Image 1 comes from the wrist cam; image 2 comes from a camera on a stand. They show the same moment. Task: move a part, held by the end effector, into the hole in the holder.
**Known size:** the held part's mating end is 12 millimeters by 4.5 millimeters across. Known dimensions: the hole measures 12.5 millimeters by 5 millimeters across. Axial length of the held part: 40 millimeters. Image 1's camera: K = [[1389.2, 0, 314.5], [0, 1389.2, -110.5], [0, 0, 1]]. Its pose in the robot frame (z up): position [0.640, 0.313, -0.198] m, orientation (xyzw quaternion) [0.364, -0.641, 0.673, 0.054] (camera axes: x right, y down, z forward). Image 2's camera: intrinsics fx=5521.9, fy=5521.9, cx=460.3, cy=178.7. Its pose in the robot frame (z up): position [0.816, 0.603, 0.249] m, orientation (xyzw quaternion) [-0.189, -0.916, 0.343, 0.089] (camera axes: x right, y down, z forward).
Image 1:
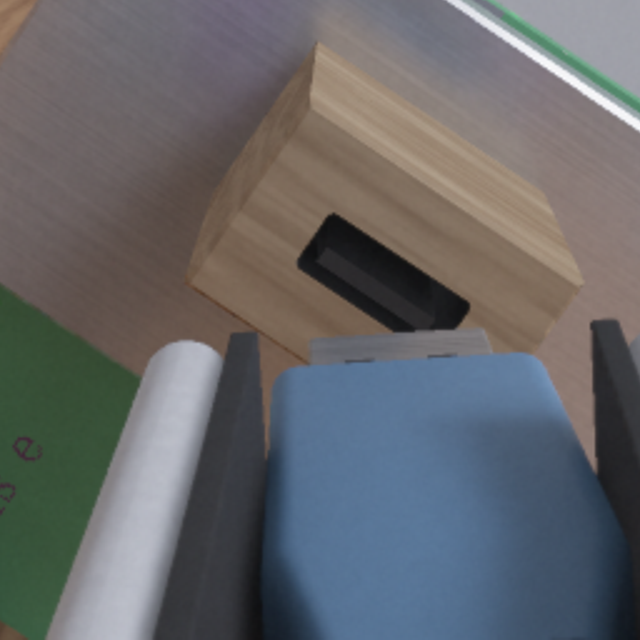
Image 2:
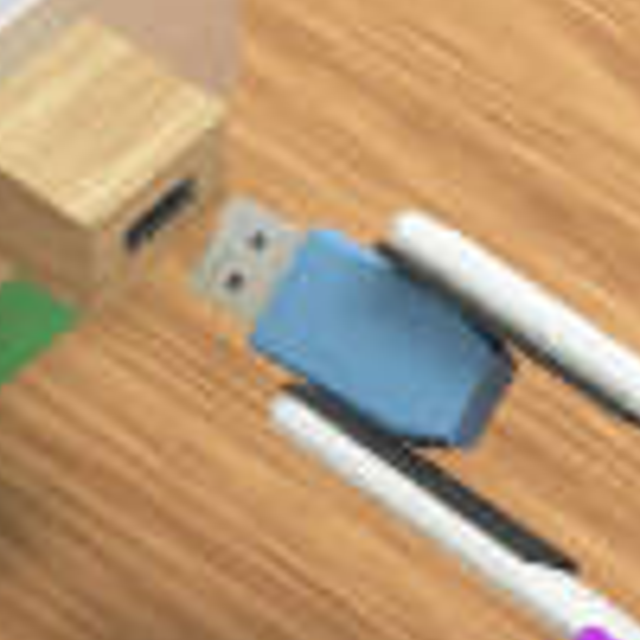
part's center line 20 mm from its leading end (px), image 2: [350, 323]

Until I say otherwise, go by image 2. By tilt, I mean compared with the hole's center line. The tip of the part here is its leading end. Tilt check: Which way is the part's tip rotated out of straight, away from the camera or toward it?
The tip is rotated 4° away from the camera.

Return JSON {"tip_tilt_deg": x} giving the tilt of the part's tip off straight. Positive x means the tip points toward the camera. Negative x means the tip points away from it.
{"tip_tilt_deg": -4}
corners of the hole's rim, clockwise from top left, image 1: [331, 209], [473, 305], [434, 359], [292, 265]
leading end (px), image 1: [397, 364]
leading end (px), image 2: [217, 243]
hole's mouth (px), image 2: [160, 214]
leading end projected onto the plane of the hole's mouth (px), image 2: [173, 214]
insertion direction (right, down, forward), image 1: [0.03, -0.09, 1.00]
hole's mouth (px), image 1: [383, 285]
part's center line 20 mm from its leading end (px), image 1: [424, 501]
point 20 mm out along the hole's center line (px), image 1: [390, 412]

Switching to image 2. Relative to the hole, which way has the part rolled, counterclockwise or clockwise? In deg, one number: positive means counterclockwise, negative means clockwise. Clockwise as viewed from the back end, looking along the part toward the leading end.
37

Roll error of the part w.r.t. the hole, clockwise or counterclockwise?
counterclockwise

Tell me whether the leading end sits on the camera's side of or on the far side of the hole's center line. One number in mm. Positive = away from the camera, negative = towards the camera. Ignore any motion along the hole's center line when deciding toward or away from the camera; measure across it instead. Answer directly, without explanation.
3.0

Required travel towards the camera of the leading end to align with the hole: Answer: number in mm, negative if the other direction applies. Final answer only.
3.0
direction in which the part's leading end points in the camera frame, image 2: [-0.77, -0.45, 0.46]
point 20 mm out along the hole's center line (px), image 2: [292, 302]
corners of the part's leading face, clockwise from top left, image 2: [234, 193], [252, 202], [200, 292], [183, 285]
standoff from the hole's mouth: 6.7 mm

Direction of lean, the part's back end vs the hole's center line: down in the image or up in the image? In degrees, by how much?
2 deg up

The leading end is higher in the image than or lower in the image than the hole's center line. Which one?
higher
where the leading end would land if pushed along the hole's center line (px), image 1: [394, 325]

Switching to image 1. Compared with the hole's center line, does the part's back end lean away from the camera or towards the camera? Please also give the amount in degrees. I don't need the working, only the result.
3 deg towards

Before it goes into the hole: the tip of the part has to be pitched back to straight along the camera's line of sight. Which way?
Toward the lens
